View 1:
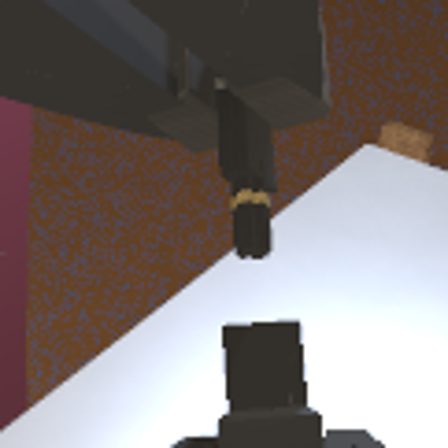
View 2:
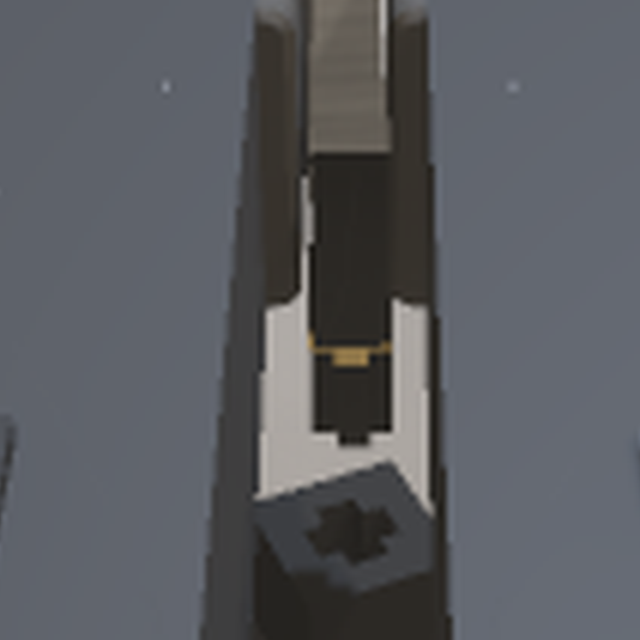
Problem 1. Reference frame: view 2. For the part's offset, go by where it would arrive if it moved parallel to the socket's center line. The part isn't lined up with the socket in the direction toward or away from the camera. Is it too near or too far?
Too near
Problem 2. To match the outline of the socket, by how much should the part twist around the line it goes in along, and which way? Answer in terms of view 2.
Anticlockwise, 22°.
